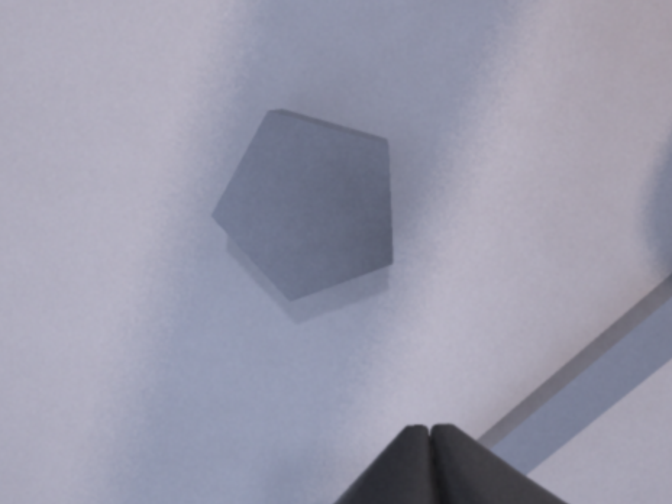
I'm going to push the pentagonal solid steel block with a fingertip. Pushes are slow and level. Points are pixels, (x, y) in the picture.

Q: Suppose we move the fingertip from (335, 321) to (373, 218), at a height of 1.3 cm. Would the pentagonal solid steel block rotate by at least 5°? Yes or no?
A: Yes
